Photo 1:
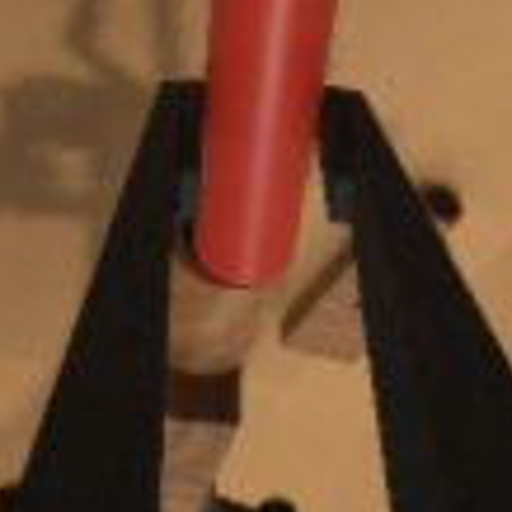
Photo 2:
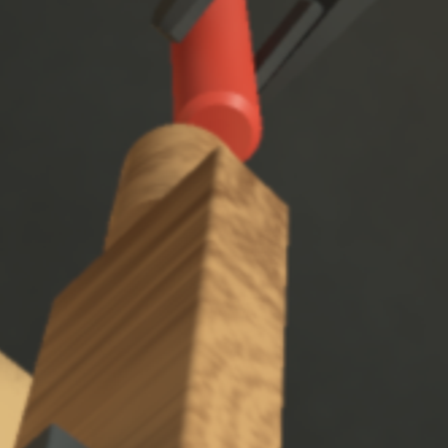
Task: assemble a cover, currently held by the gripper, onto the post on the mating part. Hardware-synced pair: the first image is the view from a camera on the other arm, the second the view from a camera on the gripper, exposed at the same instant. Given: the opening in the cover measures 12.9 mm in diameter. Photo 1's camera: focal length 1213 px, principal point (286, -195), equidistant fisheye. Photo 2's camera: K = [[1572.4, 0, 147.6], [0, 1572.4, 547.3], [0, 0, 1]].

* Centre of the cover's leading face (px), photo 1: (229, 233)
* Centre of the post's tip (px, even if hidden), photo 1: (244, 248)
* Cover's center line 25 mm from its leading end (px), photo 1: (198, 326)
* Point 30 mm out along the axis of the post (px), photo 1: (230, 362)
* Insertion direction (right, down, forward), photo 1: [0.09, -0.81, -0.58]
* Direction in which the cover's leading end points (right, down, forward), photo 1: [0.22, -0.80, -0.57]
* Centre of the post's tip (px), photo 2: (218, 135)
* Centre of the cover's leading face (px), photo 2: (180, 180)
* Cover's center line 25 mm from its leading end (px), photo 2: (167, 259)
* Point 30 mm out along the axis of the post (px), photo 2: (227, 245)
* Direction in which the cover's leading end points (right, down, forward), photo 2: [0.09, -0.60, 0.79]
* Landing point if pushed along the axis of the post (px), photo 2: (179, 158)
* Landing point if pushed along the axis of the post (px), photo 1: (232, 205)
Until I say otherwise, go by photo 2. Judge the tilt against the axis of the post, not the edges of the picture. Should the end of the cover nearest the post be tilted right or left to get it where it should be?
left
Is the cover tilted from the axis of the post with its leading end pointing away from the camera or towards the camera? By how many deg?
5 deg away
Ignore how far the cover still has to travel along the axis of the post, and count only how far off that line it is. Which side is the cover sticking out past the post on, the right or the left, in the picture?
left
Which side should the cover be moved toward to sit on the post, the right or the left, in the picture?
right
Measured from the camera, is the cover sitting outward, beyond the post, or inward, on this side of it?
Outward
